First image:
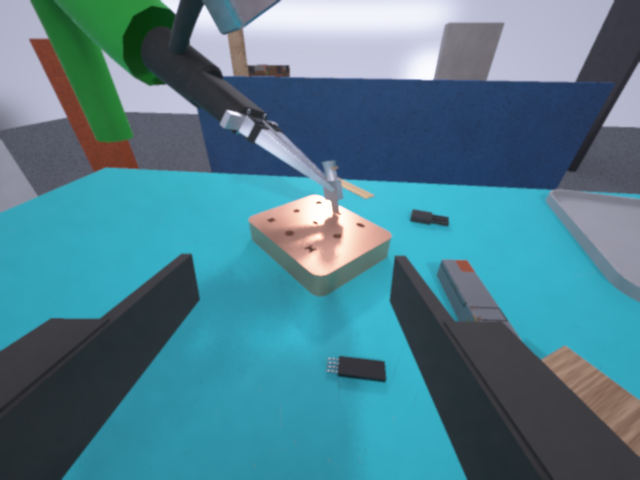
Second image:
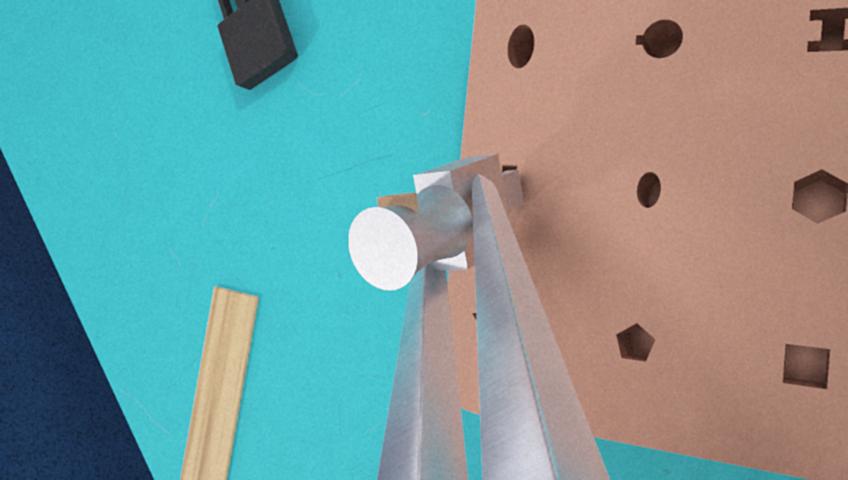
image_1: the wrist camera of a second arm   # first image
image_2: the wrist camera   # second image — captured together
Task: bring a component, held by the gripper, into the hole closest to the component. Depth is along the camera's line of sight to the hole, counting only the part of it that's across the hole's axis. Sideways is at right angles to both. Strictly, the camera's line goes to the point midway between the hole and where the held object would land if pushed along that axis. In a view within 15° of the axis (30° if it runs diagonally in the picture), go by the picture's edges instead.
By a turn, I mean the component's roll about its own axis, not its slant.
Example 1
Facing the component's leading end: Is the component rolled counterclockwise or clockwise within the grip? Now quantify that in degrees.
Counterclockwise, 29.2°

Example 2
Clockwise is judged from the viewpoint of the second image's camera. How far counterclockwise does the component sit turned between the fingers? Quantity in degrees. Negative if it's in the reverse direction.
-29.2

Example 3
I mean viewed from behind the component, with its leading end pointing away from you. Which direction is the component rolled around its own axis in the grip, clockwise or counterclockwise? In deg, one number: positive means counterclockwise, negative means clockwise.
-29.2

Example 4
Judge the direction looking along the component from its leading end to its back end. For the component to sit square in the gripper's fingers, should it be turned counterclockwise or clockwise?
Clockwise
